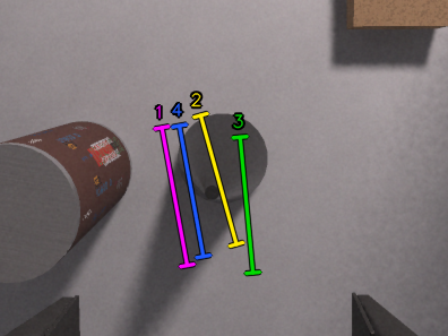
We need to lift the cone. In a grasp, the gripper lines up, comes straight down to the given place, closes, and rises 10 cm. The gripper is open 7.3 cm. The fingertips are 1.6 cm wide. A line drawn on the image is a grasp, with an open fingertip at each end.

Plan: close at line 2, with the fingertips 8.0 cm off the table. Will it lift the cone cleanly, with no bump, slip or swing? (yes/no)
yes
